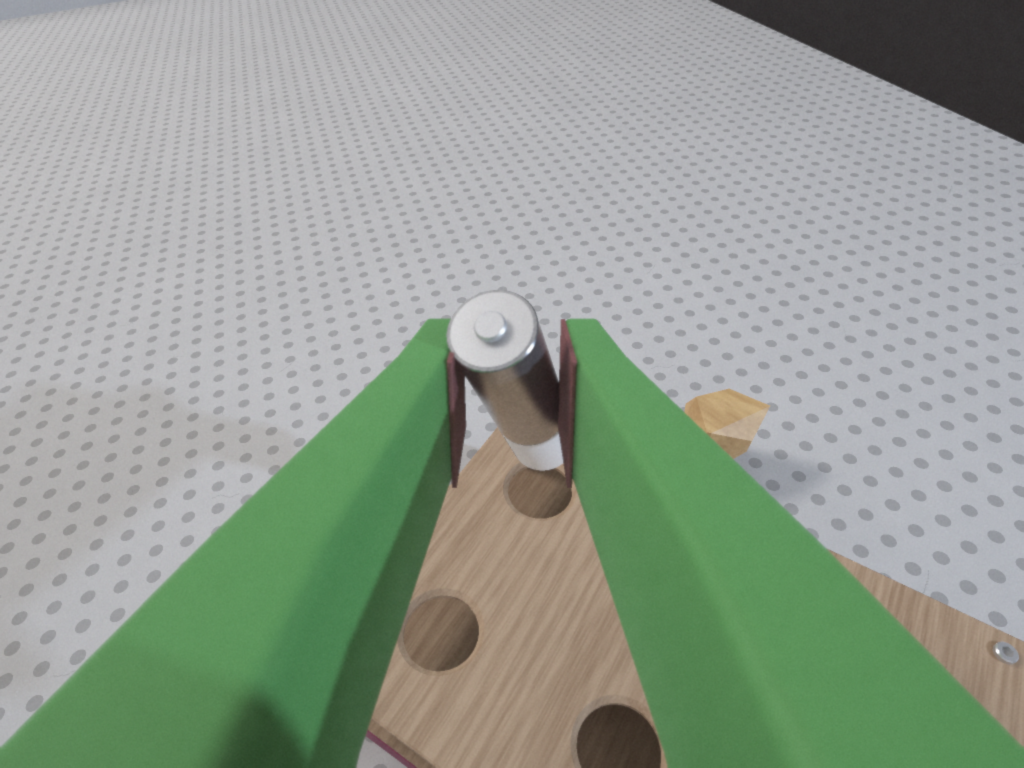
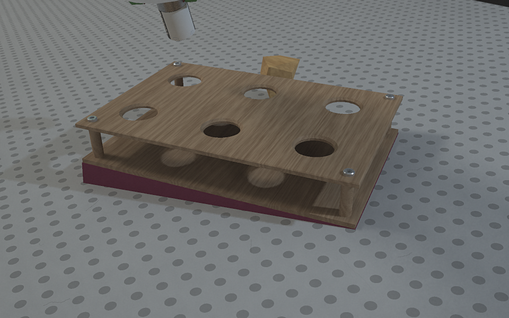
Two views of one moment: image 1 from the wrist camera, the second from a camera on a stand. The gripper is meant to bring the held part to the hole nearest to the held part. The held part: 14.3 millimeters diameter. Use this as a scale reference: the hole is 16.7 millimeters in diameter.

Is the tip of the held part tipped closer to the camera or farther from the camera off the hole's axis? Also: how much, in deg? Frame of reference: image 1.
18 degrees farther

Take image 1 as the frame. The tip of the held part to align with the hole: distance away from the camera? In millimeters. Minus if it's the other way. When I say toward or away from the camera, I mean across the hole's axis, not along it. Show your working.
Image 1: tip at (543, 439), hole at (540, 488)
Image 2: tip at (181, 32), hole at (185, 79)
Let g be the gap along the axis, d the offset away from image 1's camera, and s the offset to the right in image 1
s ≈ 0.2 mm
In image 1 it looks 10.6 mm out along the axis: 0.55 g + 0.84 d = 10.6
In image 2 it looks 23.3 mm out along the axis: 0.93 g + 0.37 d - 0.03 s = 23.3
Solving: g = 27.1 mm, d = -5.1 mm
Answer: 5.1

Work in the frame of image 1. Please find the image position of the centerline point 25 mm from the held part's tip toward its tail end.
(522, 394)

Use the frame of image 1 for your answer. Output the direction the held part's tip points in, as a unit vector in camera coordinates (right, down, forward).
[0.20, 0.41, 0.89]

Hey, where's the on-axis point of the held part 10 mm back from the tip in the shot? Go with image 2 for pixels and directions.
(176, 15)

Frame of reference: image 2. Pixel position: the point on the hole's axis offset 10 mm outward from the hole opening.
(184, 61)

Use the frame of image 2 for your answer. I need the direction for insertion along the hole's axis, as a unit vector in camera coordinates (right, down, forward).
[0.01, 0.86, 0.51]

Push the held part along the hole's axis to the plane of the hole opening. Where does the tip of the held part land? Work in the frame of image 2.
(185, 82)

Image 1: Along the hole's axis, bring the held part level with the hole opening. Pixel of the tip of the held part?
(539, 504)
